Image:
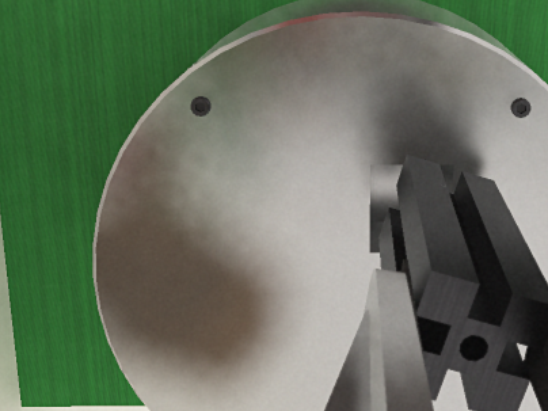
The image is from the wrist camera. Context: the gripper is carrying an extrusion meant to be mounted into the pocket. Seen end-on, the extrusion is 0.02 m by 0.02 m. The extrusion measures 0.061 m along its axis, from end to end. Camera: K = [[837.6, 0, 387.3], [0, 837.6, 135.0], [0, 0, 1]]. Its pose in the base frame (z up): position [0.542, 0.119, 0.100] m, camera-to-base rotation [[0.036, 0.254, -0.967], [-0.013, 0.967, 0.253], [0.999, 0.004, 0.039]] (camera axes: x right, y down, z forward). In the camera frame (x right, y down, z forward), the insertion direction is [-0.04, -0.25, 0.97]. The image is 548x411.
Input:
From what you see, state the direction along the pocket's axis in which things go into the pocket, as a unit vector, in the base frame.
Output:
[-1.00, 0.00, 0.00]

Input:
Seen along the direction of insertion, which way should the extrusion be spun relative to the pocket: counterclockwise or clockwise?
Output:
It should be spun counterclockwise.

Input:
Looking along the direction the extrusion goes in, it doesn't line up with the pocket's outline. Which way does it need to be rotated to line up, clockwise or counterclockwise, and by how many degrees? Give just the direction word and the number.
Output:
counterclockwise 17

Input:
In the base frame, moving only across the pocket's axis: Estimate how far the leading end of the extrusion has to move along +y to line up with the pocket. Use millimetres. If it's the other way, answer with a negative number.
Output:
+2.3

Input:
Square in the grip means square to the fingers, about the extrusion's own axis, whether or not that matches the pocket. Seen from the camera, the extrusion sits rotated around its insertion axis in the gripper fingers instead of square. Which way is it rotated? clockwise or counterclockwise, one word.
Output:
clockwise

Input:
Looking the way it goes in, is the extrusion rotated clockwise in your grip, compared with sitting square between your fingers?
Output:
Yes

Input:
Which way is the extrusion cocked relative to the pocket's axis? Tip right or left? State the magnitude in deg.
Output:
0°

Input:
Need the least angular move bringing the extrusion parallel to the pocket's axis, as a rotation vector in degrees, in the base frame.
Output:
[0, 0, 0]

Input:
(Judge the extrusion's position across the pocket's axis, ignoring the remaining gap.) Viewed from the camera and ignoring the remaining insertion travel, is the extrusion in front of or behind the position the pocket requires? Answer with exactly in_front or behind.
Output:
in_front

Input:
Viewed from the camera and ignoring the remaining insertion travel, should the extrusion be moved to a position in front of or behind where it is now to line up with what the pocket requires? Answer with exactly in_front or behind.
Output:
behind

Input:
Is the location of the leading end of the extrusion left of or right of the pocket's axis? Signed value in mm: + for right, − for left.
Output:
+4.2
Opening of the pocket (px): [416, 209]
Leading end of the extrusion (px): [435, 209]
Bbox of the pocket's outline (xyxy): [369, 164, 464, 252]
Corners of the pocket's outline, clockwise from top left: [370, 164], [464, 164], [461, 252], [369, 252]
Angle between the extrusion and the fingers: 1°
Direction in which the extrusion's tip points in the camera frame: [-0.04, -0.25, 0.97]
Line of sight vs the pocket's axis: 20°
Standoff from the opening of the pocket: 6.2 mm
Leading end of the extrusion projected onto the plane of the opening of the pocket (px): [433, 199]
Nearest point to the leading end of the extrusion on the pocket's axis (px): [418, 218]
